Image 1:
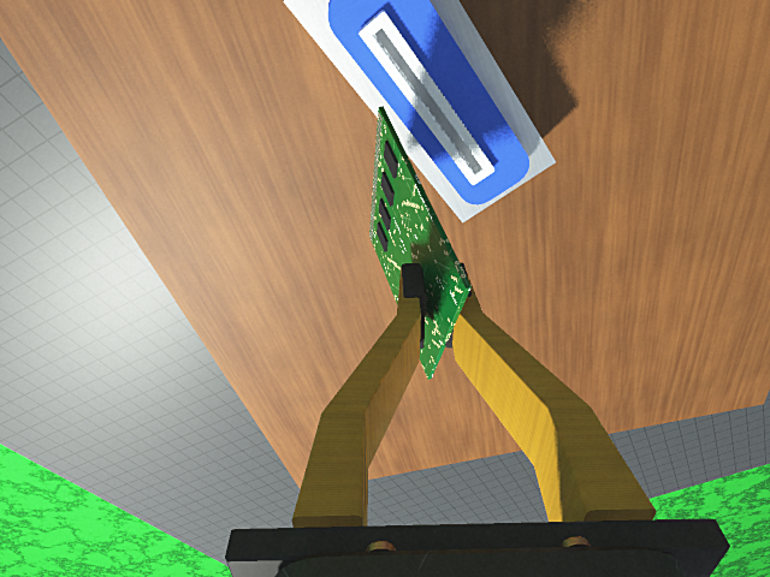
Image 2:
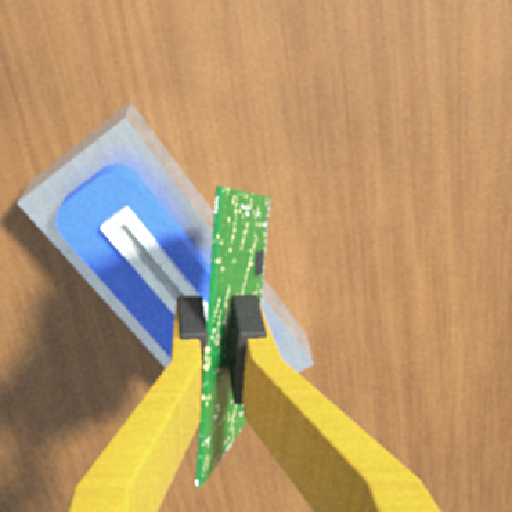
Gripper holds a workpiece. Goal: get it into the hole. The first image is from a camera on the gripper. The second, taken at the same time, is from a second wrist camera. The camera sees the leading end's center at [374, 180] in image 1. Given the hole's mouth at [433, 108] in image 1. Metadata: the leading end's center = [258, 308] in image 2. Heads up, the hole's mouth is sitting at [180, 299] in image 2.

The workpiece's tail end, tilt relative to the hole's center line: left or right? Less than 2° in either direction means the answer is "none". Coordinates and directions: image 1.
right

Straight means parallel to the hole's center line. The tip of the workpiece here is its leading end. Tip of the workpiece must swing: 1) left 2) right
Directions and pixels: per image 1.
2

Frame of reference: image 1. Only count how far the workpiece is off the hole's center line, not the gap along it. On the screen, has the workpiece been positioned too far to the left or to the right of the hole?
It has been positioned too far to the left.

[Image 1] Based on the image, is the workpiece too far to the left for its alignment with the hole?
Yes

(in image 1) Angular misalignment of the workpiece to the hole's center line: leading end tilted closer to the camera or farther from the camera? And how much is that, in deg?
closer, 25°

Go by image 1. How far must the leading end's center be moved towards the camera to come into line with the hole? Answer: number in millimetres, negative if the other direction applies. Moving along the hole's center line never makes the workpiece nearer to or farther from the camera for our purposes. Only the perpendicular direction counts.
7.8

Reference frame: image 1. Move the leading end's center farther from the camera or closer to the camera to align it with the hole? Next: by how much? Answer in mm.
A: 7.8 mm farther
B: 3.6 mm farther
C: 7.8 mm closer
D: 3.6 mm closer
C

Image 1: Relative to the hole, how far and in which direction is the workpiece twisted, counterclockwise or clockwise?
It's twisted 37° clockwise.
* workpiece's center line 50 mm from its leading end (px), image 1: [425, 295]
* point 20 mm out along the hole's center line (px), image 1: [441, 129]
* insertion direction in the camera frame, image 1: [-0.08, -0.64, 0.76]
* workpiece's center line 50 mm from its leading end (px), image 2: [224, 331]
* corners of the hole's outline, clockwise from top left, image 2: [115, 230], [124, 223], [239, 362], [231, 367]
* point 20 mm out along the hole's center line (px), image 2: [179, 327]
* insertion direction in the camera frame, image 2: [0.04, -0.52, 0.85]
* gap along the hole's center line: 30.9 mm
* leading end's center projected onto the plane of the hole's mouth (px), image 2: [251, 266]
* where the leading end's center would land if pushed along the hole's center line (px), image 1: [370, 144]

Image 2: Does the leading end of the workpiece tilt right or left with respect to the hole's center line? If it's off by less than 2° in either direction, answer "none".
right

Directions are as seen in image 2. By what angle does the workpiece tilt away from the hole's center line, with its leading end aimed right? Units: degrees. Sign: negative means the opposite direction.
14
